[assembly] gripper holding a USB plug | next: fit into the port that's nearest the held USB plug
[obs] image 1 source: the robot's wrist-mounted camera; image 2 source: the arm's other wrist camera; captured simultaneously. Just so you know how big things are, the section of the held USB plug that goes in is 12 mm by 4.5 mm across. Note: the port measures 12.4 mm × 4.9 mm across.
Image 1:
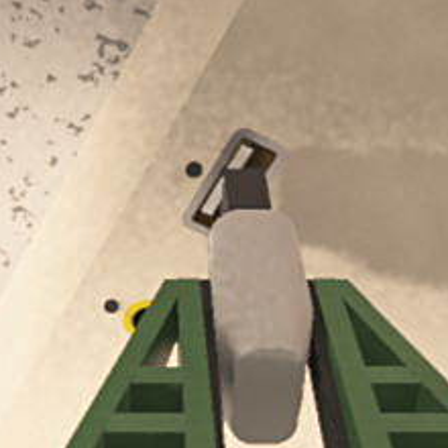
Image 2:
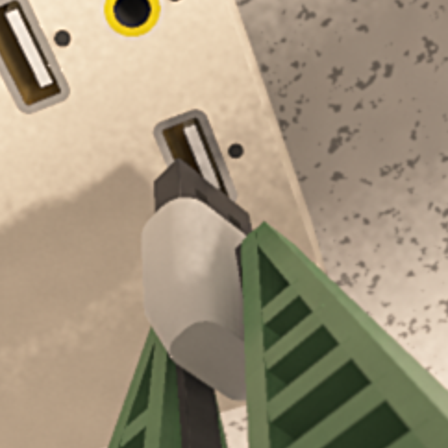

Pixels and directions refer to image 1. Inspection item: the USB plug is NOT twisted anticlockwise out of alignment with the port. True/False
False

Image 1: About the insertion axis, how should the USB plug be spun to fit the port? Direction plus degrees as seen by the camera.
CW 27°
